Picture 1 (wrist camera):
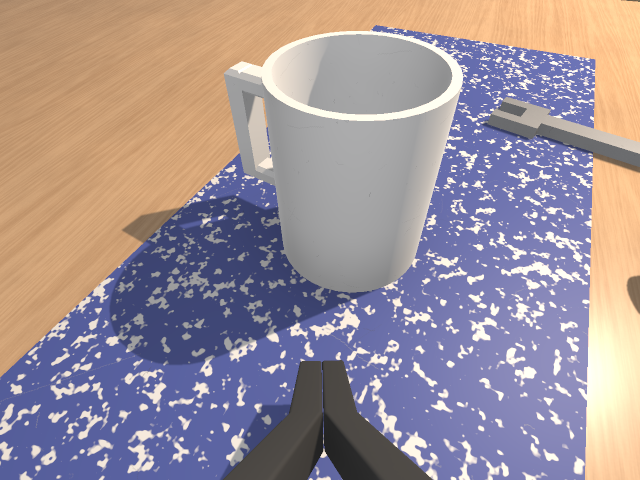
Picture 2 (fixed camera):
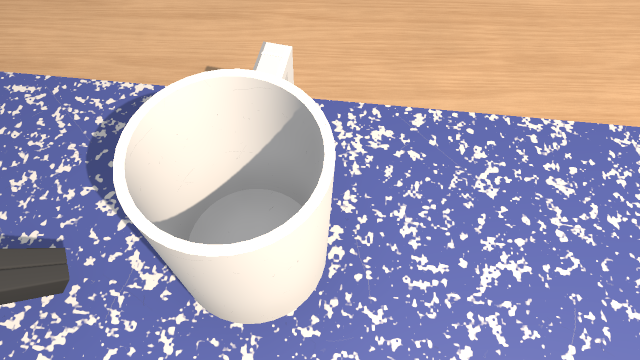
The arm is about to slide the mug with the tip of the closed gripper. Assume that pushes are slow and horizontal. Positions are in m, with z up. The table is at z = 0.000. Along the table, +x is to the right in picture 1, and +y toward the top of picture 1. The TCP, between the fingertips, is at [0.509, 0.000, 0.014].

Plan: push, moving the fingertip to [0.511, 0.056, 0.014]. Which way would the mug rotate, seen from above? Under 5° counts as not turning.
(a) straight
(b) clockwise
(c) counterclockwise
a

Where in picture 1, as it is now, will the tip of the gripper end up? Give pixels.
[327, 254]
